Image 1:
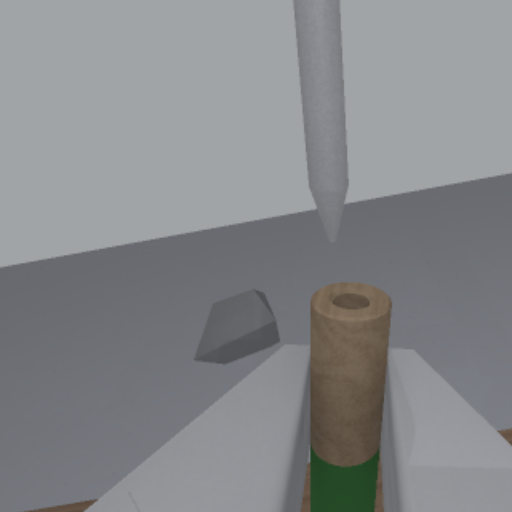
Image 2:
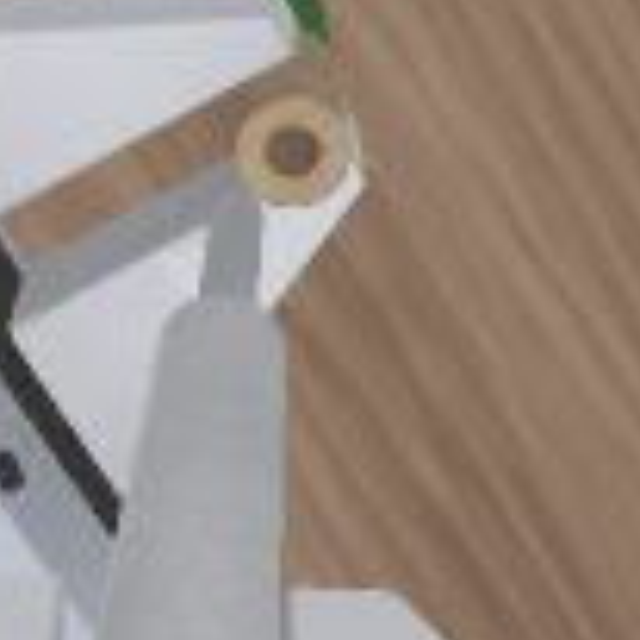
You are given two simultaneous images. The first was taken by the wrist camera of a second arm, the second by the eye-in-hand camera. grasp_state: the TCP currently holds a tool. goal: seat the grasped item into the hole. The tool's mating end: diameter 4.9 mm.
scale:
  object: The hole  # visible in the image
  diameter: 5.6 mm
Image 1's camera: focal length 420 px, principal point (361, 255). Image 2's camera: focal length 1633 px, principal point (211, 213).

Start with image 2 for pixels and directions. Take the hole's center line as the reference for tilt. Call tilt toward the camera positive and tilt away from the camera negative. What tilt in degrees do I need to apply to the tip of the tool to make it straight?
+4°
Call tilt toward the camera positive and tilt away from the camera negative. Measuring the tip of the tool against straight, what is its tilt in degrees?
-4°
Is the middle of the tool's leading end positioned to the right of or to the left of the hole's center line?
Left
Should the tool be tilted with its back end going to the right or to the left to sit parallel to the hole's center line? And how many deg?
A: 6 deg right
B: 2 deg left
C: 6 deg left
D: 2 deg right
D
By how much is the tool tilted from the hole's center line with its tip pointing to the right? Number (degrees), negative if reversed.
2
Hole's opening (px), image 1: (351, 298)
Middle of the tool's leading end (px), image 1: (332, 241)
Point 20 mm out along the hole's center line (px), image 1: (357, 164)
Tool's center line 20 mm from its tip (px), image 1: (321, 74)
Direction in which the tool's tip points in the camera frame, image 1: [0.04, 0.93, 0.37]
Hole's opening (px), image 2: (293, 155)
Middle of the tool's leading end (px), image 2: (240, 193)
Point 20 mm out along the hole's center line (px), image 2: (301, 230)
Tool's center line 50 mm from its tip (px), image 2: (213, 415)
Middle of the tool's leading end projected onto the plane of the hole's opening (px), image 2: (239, 155)
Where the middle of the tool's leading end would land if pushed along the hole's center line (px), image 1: (330, 313)
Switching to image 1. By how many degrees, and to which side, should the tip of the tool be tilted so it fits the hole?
5° to the left
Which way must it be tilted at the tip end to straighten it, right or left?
left
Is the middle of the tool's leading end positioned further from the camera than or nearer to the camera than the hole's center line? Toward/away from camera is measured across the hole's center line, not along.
Nearer
